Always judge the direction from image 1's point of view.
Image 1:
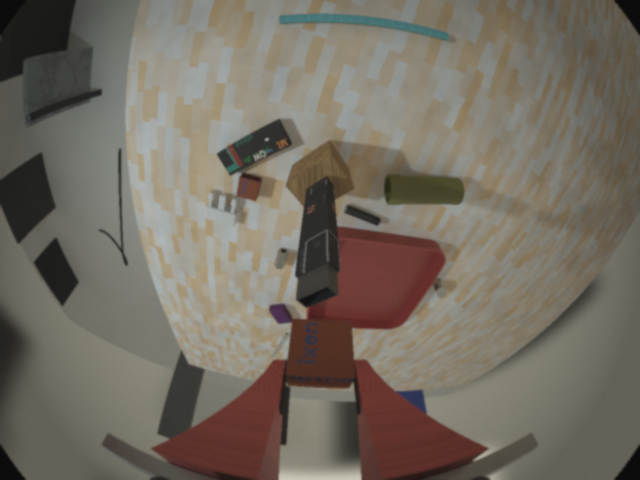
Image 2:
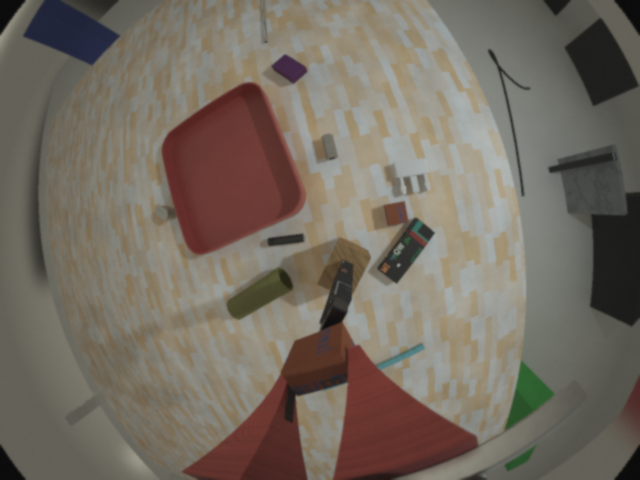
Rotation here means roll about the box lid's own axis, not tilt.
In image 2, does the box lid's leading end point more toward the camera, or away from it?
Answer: away

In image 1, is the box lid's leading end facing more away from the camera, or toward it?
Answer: away
